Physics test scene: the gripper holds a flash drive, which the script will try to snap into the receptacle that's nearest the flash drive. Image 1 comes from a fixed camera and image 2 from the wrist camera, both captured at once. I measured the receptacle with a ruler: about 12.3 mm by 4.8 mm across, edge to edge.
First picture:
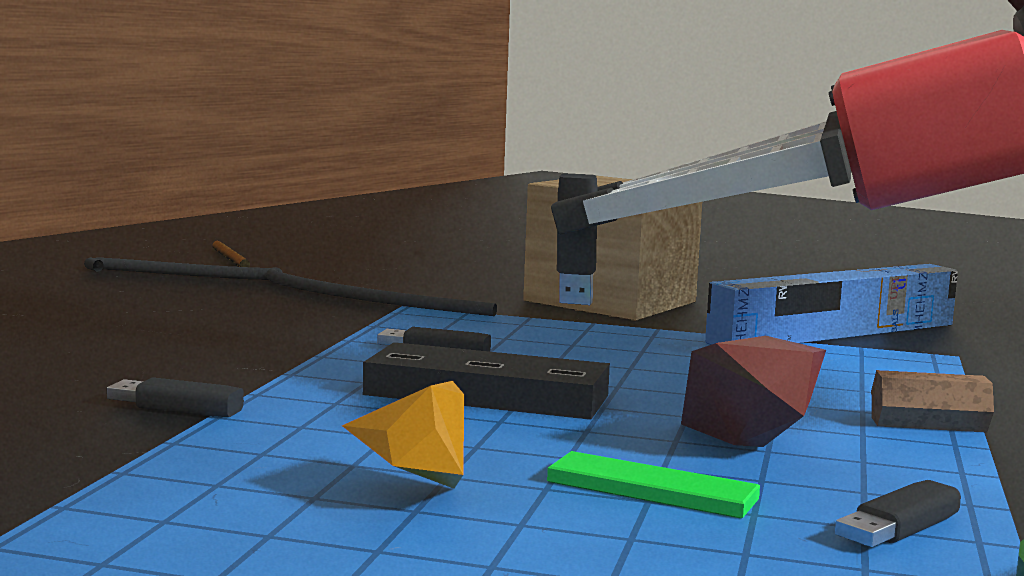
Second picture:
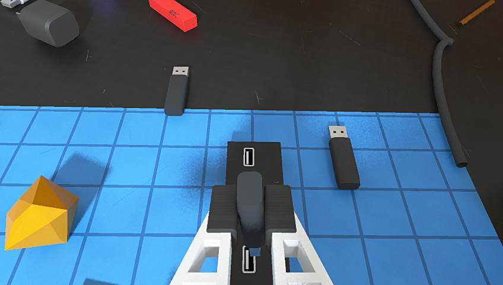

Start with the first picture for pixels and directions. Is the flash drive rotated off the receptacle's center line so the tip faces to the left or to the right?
Right

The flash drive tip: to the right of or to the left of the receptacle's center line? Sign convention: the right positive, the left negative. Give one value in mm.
2.2

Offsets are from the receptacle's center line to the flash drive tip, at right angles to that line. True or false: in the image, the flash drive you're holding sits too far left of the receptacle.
False

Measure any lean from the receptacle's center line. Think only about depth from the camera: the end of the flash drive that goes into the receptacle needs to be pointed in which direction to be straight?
Toward the camera

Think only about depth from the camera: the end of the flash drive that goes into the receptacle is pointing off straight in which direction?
Away from the camera
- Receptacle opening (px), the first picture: (566, 372)
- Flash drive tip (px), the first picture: (575, 302)
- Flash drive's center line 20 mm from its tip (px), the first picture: (576, 250)
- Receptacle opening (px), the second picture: (248, 258)
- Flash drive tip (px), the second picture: (255, 243)
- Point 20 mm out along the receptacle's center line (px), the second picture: (249, 244)
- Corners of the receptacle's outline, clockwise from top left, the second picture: (244, 247), (253, 247), (253, 271), (244, 271)
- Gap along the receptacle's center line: 26.6 mm
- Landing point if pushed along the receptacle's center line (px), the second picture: (253, 262)
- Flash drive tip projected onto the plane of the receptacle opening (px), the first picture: (572, 371)
